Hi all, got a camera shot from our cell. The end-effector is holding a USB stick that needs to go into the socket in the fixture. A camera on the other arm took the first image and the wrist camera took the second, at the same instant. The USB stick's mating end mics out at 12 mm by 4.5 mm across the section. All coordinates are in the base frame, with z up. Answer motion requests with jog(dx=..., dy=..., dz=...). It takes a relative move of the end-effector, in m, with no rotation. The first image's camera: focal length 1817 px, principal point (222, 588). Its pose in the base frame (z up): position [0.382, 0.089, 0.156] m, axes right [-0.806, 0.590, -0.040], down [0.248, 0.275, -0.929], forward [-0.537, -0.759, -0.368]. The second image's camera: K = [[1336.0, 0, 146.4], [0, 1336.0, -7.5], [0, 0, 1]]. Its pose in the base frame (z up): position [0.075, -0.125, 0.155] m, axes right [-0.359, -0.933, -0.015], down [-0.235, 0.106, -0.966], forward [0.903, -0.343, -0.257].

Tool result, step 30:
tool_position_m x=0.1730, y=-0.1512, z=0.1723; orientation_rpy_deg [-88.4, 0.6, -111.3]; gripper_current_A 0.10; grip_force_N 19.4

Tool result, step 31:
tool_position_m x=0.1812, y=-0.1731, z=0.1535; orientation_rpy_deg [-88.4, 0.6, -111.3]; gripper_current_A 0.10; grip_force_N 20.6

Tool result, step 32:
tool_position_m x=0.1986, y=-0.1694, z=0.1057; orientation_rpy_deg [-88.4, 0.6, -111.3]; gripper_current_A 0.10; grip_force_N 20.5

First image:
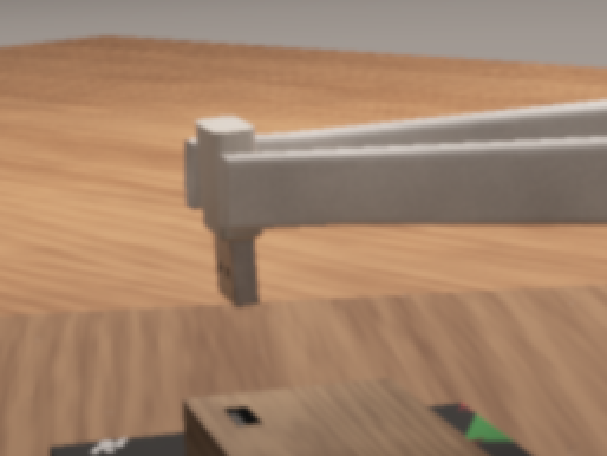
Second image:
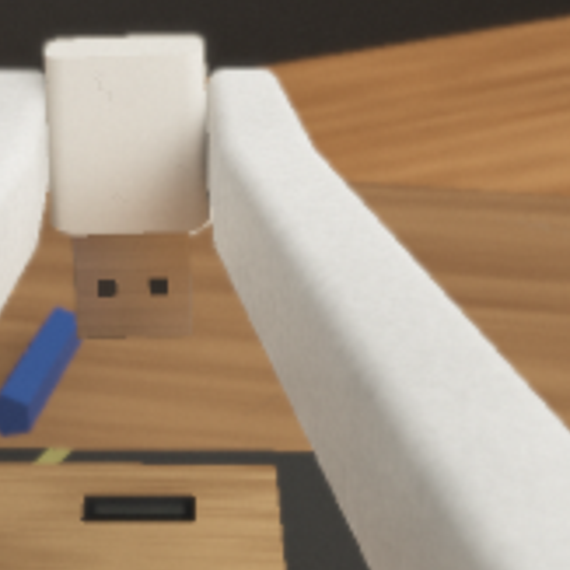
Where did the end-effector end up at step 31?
x=0.1812, y=-0.1731, z=0.1535

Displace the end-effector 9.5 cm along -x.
jog(dx=-0.0950, dy=0.0000, dz=0.0000)
